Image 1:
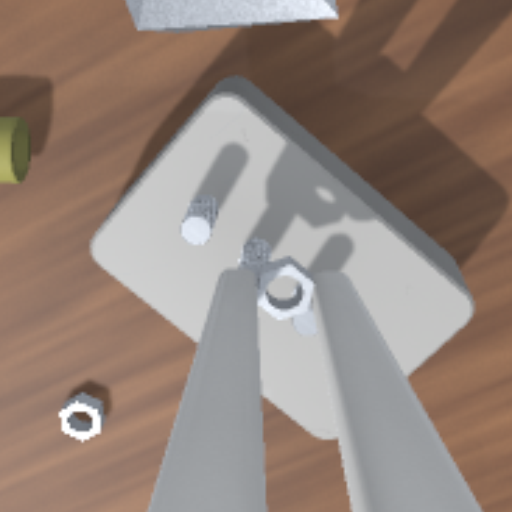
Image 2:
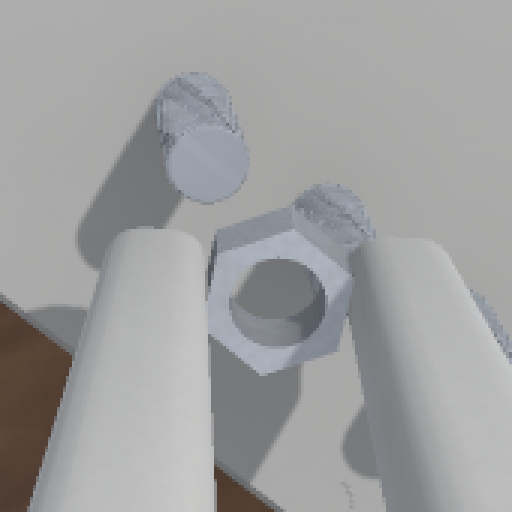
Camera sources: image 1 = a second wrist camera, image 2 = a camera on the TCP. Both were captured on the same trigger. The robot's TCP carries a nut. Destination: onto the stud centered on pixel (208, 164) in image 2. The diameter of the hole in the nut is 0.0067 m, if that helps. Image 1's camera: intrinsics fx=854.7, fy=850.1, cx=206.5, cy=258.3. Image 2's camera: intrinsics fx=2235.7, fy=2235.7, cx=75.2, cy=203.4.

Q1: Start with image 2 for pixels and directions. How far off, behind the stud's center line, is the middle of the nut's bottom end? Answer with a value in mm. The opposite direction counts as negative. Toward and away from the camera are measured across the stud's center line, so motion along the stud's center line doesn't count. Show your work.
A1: Image 2: leading end at (274, 276), stud at (208, 164)
Image 1: leading end at (283, 282), stud at (307, 322)
Let g be the gap along the axis, d the offset away from image 2's camera, and s the offset to the right in image 2
s ≈ 2.2 mm
In image 2 it looks 8.9 mm out along the axis: 0.31 g + 0.95 d - 0.02 s = 8.9
In image 1 it looks -7.4 mm out along the axis: 0.42 g - 0.88 d + 0.23 s = -7.4
Solving: g = 0.5 mm, d = 9.2 mm
So: 9.2
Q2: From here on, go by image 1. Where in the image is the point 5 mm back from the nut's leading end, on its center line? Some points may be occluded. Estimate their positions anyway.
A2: (284, 292)
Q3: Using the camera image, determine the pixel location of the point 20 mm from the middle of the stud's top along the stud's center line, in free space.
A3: (308, 373)
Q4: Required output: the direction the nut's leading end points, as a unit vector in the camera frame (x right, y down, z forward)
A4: [0.04, -0.34, 0.94]
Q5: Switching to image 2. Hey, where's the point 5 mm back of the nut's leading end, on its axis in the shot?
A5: (277, 303)
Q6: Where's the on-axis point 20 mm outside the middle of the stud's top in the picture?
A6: (235, 262)
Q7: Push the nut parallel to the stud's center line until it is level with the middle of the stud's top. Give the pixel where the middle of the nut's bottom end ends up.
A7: (273, 273)
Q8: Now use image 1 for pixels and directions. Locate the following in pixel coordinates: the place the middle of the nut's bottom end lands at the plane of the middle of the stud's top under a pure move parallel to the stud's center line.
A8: (283, 281)
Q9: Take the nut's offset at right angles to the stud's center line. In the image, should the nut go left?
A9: No
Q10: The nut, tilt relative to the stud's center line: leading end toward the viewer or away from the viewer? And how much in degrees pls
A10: away, 1 degree
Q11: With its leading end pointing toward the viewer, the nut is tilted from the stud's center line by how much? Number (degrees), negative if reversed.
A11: -1
